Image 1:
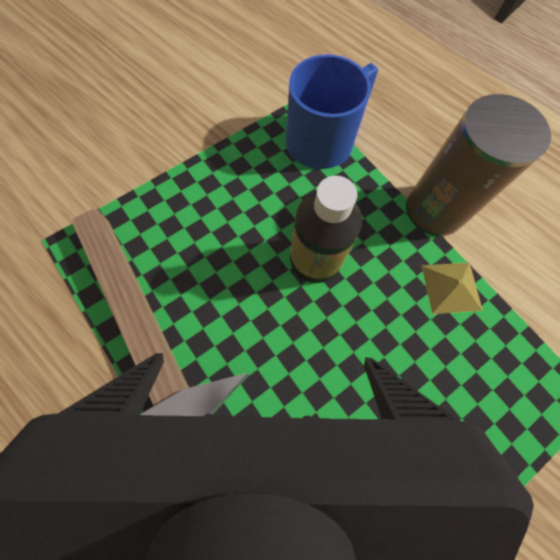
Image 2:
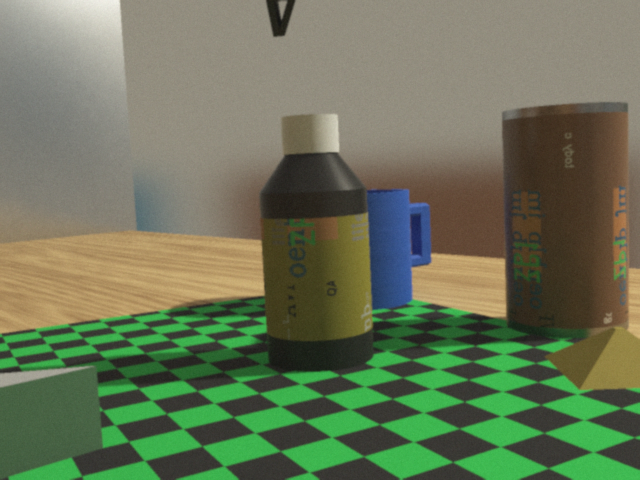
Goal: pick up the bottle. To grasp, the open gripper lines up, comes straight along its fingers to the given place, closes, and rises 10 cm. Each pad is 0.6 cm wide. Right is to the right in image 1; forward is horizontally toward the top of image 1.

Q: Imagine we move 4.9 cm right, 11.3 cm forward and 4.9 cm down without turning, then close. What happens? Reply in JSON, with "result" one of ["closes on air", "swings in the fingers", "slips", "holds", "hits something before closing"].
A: {"result": "holds"}
